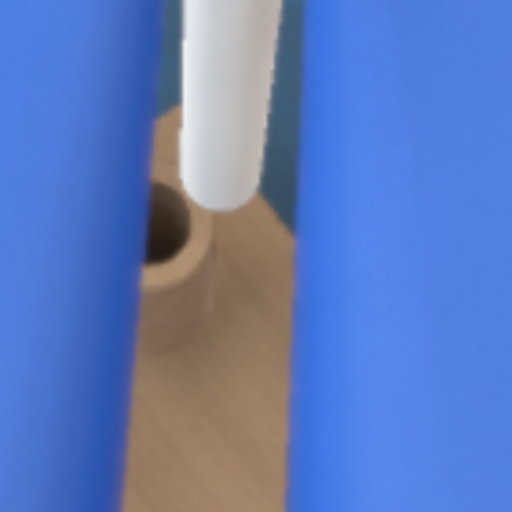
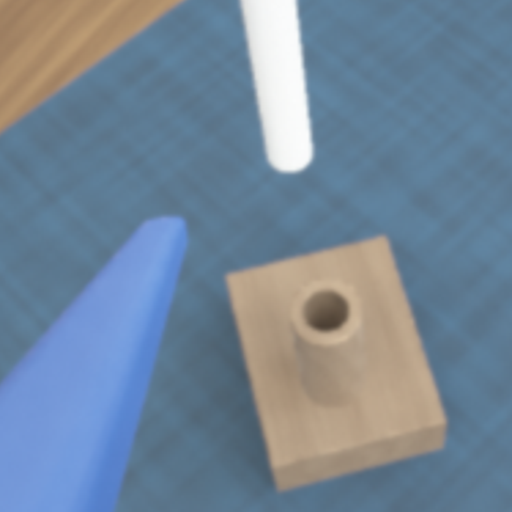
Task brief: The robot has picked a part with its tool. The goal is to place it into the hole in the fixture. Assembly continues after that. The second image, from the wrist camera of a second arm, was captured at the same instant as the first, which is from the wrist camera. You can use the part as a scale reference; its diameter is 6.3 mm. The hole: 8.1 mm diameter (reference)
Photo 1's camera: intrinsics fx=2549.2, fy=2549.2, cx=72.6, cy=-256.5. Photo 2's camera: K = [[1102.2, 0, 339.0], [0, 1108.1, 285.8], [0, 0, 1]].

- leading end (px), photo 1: (220, 172)
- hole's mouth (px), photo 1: (148, 222)
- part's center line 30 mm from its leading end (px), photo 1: (229, 50)
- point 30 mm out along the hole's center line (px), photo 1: (145, 126)
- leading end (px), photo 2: (289, 153)
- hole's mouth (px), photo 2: (325, 310)
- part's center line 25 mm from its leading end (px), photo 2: (273, 36)
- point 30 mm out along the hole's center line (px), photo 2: (315, 216)
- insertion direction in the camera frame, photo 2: [0.04, 0.48, 0.88]
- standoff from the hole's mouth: 35.6 mm
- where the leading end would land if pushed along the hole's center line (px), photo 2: (305, 272)
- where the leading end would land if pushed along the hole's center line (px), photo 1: (214, 280)
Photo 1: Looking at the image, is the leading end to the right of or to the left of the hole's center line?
right
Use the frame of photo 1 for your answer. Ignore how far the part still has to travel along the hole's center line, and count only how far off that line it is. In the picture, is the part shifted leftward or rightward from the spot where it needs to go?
It's shifted rightward.
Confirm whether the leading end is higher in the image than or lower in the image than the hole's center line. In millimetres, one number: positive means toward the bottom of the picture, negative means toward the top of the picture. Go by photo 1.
5.5
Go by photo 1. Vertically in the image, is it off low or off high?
Low
